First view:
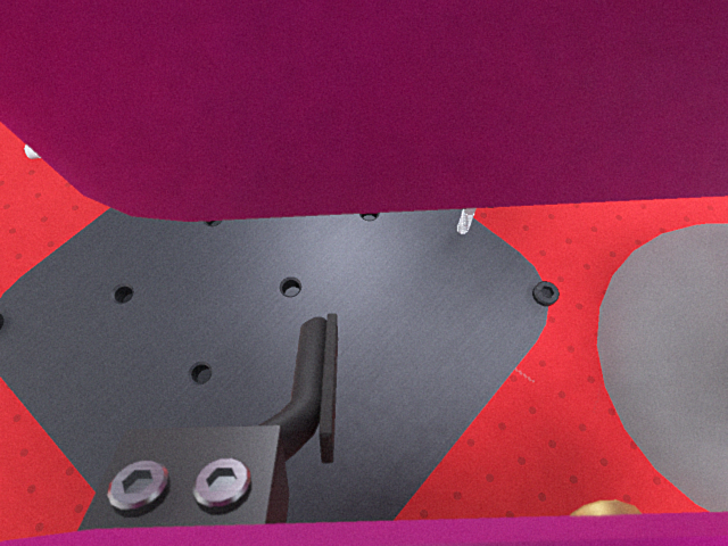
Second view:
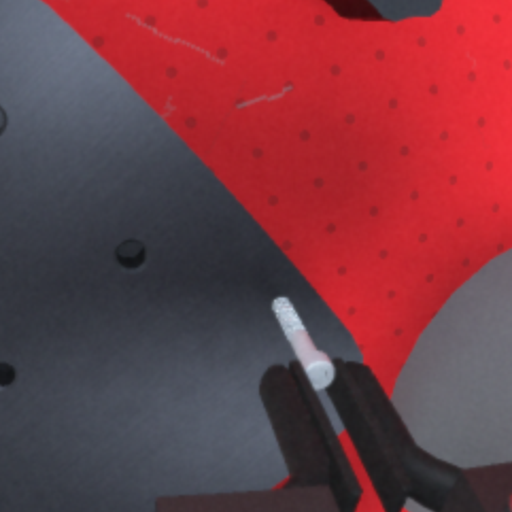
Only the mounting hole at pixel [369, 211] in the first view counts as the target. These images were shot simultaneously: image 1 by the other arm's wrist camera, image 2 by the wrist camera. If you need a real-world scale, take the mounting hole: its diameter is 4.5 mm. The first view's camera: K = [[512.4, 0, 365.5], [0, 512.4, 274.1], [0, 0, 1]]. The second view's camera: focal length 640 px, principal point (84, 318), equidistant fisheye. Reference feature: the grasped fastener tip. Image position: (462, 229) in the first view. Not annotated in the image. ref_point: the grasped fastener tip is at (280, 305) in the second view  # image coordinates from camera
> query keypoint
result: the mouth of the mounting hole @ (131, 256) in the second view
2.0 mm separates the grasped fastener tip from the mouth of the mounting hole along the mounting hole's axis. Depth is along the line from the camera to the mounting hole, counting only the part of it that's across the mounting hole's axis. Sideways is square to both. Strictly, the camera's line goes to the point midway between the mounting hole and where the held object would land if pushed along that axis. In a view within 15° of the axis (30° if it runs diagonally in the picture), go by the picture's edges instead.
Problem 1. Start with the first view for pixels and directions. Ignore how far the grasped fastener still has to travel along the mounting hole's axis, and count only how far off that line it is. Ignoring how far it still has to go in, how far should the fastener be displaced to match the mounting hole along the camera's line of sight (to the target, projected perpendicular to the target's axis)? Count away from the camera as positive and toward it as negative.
+1 mm
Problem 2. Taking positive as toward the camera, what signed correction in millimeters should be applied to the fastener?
-1 mm
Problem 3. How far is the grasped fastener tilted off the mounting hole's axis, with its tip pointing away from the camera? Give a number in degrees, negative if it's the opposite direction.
3.0
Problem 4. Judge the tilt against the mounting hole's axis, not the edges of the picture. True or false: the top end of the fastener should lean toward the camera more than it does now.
False
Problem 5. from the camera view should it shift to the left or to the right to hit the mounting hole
to the left
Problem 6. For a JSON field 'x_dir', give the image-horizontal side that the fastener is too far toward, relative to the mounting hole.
right
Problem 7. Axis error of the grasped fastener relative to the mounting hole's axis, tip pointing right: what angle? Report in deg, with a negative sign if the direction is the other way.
1.4
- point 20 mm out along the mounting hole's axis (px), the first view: (370, 168)
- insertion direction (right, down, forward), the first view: [-0.01, 0.40, 0.92]
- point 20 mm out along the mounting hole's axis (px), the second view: (146, 313)
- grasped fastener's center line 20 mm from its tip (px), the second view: (317, 373)
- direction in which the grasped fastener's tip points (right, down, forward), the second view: [0.02, -0.47, 0.88]
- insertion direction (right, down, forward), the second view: [-0.02, -0.43, 0.90]
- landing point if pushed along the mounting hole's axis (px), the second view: (277, 300)
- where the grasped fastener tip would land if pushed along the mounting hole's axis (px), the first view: (461, 232)
